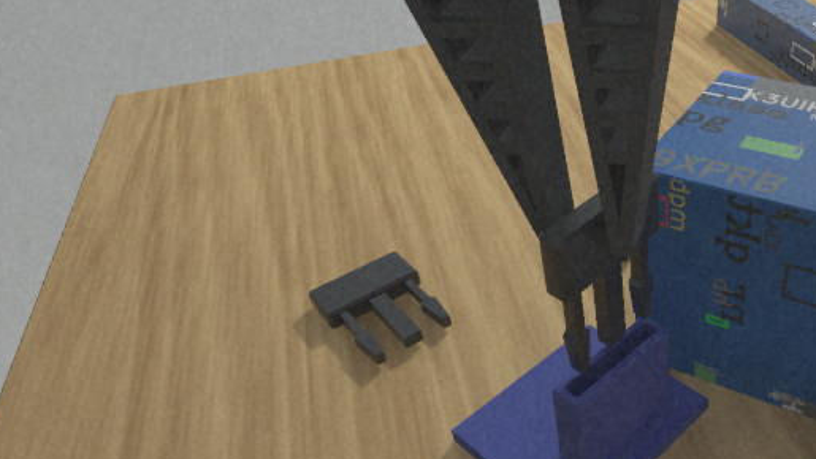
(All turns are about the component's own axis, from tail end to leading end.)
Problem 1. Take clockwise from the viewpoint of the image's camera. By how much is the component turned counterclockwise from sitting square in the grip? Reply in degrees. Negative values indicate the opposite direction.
-23

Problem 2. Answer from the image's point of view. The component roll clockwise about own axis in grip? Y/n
Yes

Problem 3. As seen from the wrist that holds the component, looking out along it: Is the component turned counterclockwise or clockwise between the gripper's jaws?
Clockwise

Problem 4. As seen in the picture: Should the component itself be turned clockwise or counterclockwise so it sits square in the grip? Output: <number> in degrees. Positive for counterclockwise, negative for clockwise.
23
